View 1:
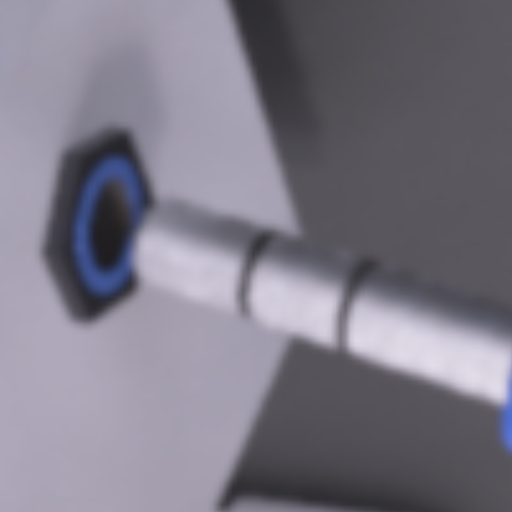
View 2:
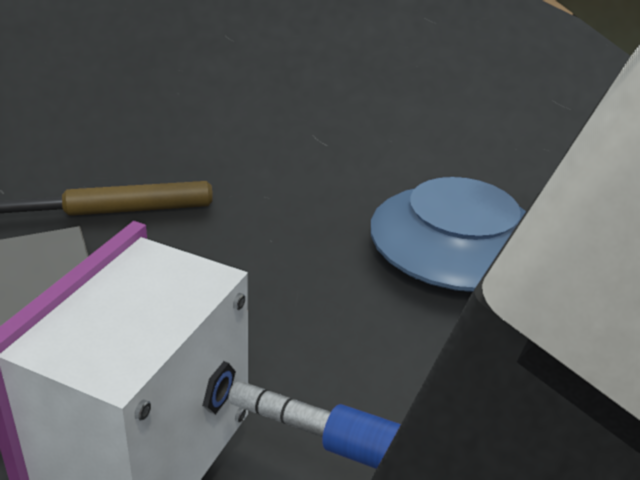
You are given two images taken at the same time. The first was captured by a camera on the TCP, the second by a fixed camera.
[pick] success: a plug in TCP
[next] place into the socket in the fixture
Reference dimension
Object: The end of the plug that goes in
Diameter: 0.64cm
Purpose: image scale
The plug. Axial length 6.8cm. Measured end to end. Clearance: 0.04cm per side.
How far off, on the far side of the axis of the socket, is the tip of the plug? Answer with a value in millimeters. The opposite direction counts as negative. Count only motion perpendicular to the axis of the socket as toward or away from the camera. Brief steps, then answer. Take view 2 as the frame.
View 2: tip at (233, 391), socket at (222, 389)
View 1: tip at (149, 236), socket at (110, 225)
Let g be the gap along the axis, d the offset away from view 2's camera, and s the offset downward in view 2
s ≈ -0.4 mm
In view 2 it looks 3.0 mm out along the axis: 0.93 g + 0.37 d = 3.0
In view 1 it looks 0.4 mm across the axis (down is positive): -1.0 d = 0.4
Solving: g = 3.4 mm, d = -0.4 mm
So: -0.4
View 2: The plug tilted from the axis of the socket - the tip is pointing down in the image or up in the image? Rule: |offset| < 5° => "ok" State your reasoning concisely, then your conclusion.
Tip at (233, 391)
30 mm back along its center line: (334, 427)
If it were straight, that would be at (339, 432)
The difference has a component of 3.3 px up in the image
At about 4.2 px/mm, that's 3.3 / 4.2 = 0.8 mm
Its rear end leans asin(0.8 / 30) = 2° that way, so its tip points down in the image
So: ok
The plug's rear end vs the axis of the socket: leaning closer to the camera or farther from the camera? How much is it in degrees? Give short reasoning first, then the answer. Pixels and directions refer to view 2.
If it were straight, the plug would be seen about 69° from end-on
It's seen about 59° from end-on
Its rear end leans 69 - 59 = 10° closer to the camera, so its tip points farther from the camera
So: Closer, 10°
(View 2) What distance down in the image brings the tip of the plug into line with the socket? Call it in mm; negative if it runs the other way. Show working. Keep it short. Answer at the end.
Tip at (233, 391), socket at (222, 389)
Gap along the axis ≈ 3.4 mm
Pushed straight in, it lands at (222, 387)
Its miss has a component of 1.6 px up in the image
Scale that way ≈ 3.93 px/mm
Offset = 1.6 / 3.93 = 0.4 mm
So: +0.4
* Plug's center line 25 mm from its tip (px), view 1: (471, 342)
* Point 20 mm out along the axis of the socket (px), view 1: (372, 256)
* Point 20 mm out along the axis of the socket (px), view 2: (290, 415)
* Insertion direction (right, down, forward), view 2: [-0.91, -0.28, 0.32]
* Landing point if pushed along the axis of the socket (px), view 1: (106, 231)
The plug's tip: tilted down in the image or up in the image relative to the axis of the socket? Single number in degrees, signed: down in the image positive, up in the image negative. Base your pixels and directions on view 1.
-10
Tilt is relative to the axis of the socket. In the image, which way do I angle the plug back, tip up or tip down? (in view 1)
Tip down
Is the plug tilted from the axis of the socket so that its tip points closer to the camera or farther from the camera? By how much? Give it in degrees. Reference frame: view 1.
Farther, 2°
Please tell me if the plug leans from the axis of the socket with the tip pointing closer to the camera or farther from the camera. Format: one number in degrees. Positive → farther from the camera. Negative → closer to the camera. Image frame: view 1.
+2
